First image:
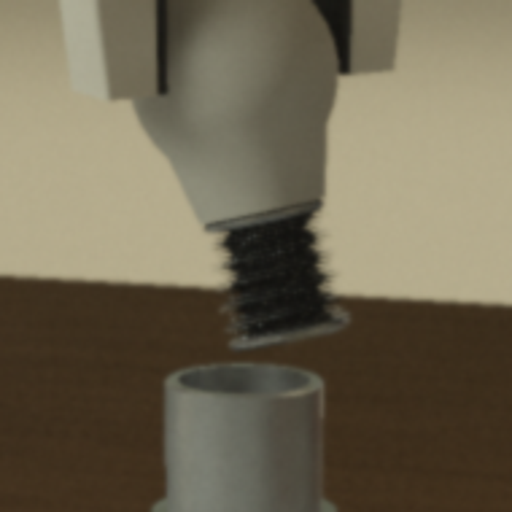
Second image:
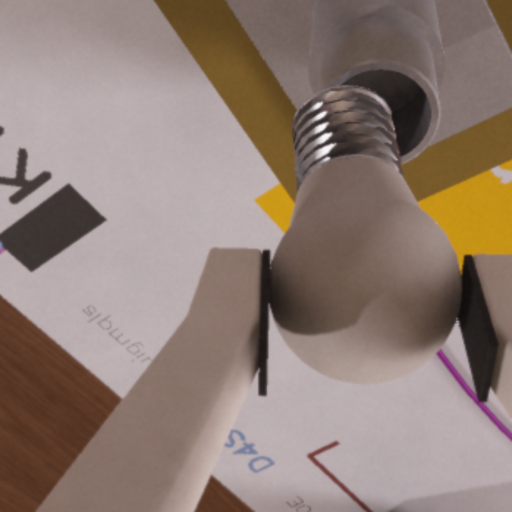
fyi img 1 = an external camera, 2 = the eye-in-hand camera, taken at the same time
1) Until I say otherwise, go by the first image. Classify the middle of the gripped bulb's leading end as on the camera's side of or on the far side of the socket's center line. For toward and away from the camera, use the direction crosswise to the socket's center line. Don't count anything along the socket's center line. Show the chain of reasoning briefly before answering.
The first image: leading end at [290, 338], socket at [244, 379]
The second image: leading end at [341, 122], socket at [378, 117]
Let g be the gap along the axis, d the offset away from the first image's camera, and s the offset to the right in the first image
s ≈ 6.1 mm
In the first image it looks 5.5 mm out along the axis: 0.98 g + 0.21 d = 5.5
In the second image it looks -6.0 mm across the axis (right is positive): -0.66 d - 0.75 s = -6.0
Solving: g = 5.1 mm, d = 2.2 mm
Final answer: Far side
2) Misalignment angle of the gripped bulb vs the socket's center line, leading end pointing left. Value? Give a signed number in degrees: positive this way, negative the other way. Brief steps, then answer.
Leading end at [290, 338]
30 mm back along its center line: [241, 111]
If it were straight, that would be at [291, 107]
The difference has a component of 50.4 px left
At about 7.71 px/mm, that's 50.4 / 7.71 = 6.5 mm
Its tail end leans asin(6.5 / 30) = 13° that way, so its leading end points right
Final answer: -13
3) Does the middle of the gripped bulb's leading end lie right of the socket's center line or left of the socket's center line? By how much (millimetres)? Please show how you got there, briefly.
Leading end at [290, 338], socket at [244, 379]
Gap along the axis ≈ 5.2 mm
Pushed straight in, it lands at [290, 376]
Its miss has a component of 46.1 px right
Scale that way ≈ 7.5 px/mm
Offset = 46.1 / 7.5 = 6.1 mm
Final answer: Right, 6.1 mm
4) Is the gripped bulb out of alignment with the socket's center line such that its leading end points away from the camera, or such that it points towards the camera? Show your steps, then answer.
If it were straight, the gripped bulb would be seen about 79° from end-on
It's seen about 86° from end-on
Its tail end leans 86 - 79 = 7° away from the camera, so its leading end points towards the camera
Final answer: Towards
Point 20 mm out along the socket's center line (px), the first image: [244, 227]
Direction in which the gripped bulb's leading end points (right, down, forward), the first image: [0.21, 0.96, 0.20]
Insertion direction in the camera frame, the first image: [-0.01, 0.95, 0.32]
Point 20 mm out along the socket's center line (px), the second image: [381, 180]
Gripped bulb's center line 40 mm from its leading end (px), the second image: [367, 317]
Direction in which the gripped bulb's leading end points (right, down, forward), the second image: [-0.03, -0.78, 0.62]
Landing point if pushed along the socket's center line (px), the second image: [341, 107]
